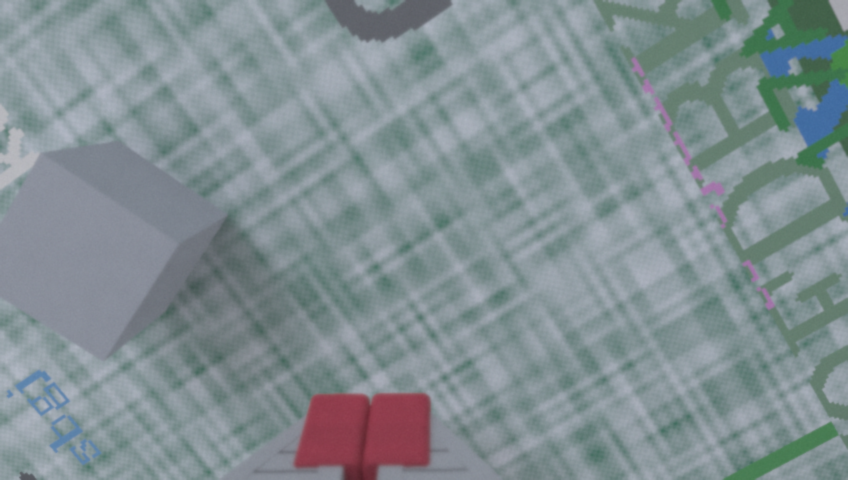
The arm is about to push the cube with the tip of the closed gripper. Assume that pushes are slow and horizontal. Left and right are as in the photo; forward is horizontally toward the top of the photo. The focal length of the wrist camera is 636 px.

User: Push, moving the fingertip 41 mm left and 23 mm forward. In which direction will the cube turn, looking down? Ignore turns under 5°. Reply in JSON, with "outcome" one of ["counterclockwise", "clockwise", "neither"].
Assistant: {"outcome": "clockwise"}
